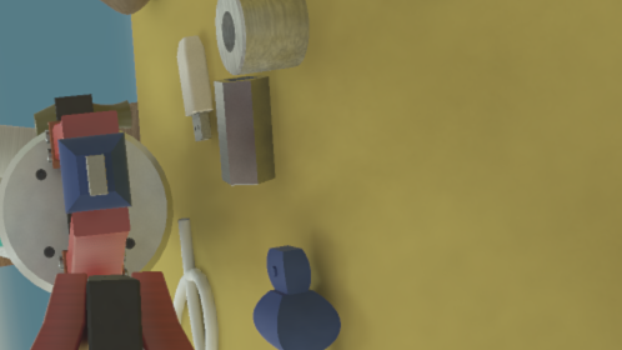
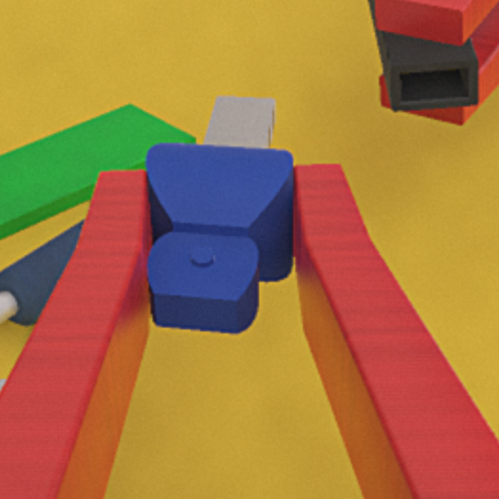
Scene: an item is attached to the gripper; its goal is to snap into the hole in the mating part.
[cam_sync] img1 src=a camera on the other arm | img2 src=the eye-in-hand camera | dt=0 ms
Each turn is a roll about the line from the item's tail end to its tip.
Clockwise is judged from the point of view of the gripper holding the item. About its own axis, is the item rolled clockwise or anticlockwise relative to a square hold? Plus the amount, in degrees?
anticlockwise, 0.2 deg
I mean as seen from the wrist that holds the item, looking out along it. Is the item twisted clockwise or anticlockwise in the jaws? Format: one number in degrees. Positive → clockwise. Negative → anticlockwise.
-0.2
